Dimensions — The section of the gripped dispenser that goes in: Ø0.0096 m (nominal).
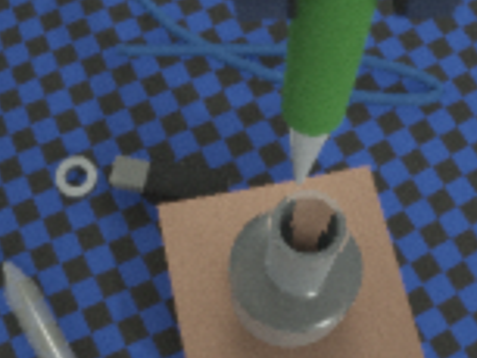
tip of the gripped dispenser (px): (298, 181)
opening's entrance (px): (308, 225)
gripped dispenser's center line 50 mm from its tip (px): (316, 93)
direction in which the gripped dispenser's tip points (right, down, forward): [-0.07, 0.53, 0.85]
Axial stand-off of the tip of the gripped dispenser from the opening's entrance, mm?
Unclear from this far: roughly 11 to 32 mm. A closer look would settle it.
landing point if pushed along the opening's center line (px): (293, 204)
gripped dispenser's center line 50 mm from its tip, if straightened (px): (318, 87)
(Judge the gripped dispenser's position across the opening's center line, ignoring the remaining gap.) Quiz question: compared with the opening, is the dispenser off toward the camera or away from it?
Away from it
